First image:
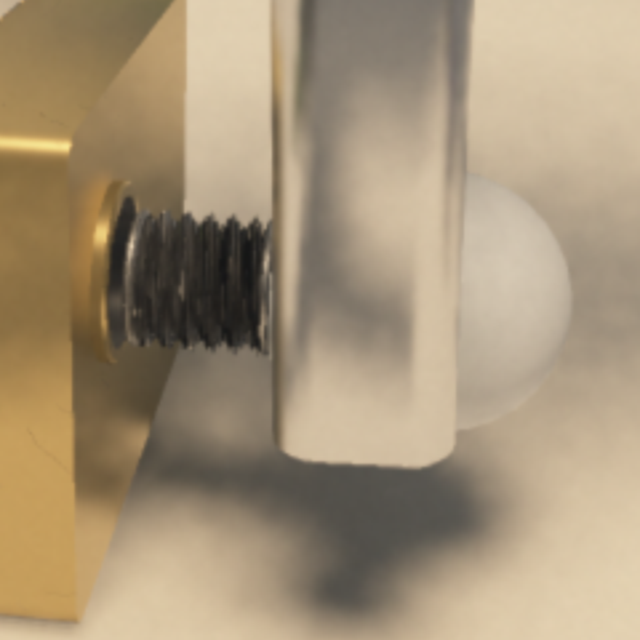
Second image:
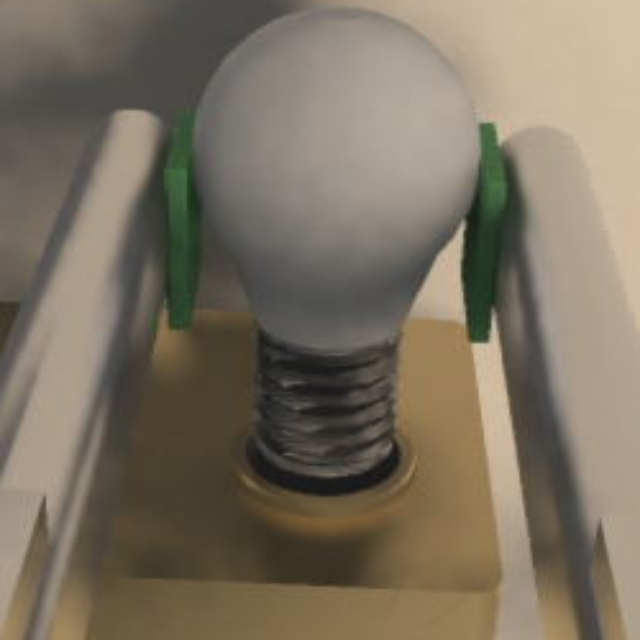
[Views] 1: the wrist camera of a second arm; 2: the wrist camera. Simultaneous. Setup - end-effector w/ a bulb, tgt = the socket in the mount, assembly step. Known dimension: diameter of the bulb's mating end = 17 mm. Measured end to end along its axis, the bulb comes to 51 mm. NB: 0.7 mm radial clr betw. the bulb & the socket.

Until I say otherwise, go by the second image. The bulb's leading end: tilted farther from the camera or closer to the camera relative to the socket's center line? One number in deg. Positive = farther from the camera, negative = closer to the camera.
0.1

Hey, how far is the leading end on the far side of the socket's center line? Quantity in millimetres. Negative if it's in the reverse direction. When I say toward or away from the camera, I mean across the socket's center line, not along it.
0.6

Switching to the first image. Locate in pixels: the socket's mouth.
(124,272)

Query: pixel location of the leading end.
(134,277)

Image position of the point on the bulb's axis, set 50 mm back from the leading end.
(559,307)

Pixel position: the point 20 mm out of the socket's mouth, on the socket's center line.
(290,284)

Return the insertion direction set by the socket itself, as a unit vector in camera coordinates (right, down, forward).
[-0.99, -0.07, 0.10]

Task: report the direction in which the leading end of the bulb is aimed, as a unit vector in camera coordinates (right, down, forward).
[-0.99, -0.06, 0.11]

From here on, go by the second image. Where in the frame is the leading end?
(323,439)

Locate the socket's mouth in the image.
(323,451)

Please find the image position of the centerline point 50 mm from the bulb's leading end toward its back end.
(341,24)

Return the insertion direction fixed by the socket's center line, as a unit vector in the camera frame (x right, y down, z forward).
[-0.03, 0.88, 0.48]

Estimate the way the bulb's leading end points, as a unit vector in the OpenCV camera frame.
[-0.03, 0.87, 0.48]

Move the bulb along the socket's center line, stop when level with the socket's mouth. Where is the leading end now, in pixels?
(323,448)

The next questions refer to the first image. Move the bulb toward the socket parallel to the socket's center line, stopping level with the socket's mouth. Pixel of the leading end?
(124,276)

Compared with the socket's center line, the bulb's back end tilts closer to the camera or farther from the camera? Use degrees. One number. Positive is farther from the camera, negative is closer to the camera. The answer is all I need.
-0.1

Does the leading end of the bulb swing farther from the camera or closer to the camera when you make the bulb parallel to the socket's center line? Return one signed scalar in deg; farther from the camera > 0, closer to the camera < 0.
-0.1
